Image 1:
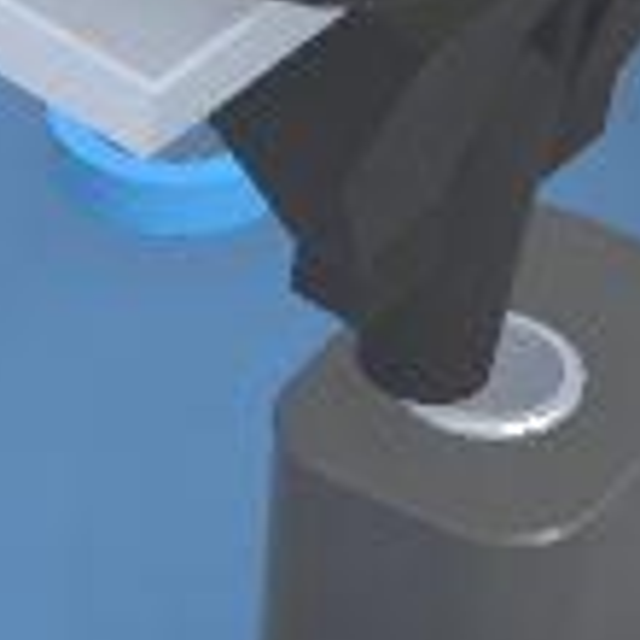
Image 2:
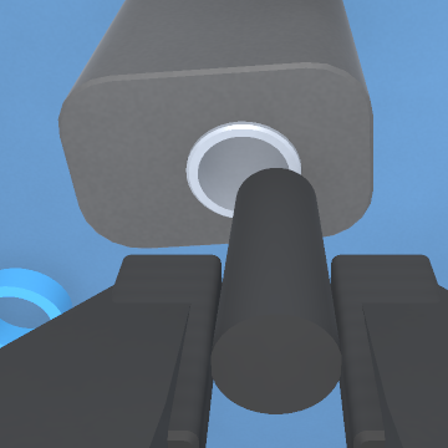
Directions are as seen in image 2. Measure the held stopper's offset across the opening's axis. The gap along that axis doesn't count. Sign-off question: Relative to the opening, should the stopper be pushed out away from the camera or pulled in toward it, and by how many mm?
In toward the camera, 3.2 mm
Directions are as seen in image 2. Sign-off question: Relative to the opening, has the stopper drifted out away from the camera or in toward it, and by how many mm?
Out away from the camera, 3.2 mm
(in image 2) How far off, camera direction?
3.2 mm too far from the camera.
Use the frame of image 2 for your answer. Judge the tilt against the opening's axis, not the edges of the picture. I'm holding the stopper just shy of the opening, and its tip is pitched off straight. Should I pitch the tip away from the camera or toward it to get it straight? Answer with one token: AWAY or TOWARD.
TOWARD
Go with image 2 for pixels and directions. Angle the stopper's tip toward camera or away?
toward
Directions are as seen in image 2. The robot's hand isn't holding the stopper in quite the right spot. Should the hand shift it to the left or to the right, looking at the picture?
It should shift it to the left.
